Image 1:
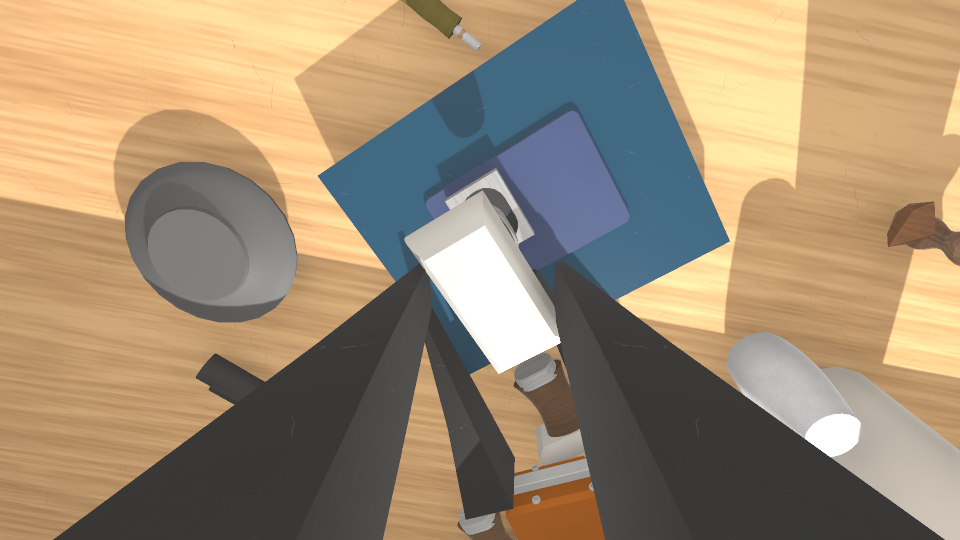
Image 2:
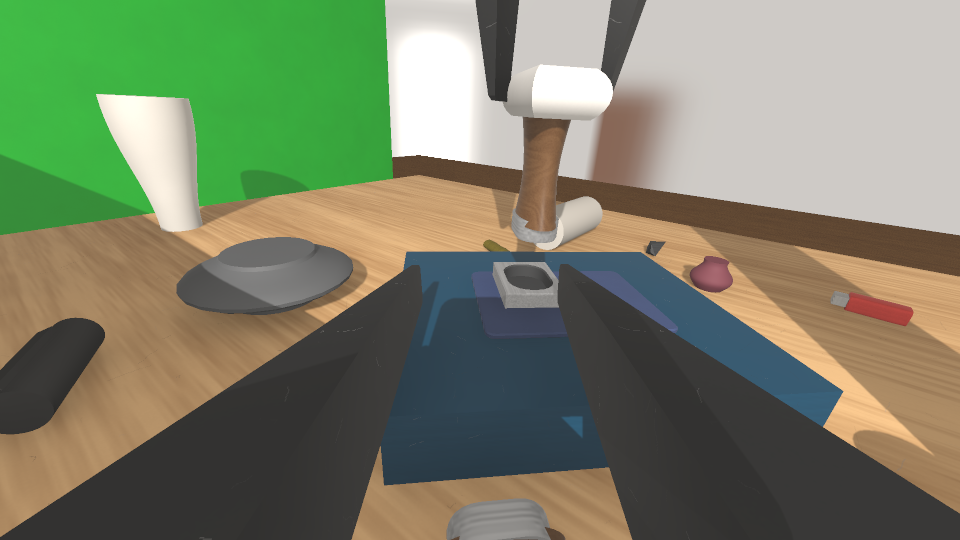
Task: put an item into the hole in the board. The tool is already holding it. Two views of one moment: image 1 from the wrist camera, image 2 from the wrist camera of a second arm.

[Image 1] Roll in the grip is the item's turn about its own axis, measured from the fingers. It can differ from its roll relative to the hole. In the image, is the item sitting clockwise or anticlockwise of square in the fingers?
anticlockwise

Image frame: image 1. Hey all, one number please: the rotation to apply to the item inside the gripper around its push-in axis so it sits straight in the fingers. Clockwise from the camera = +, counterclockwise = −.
30.8°
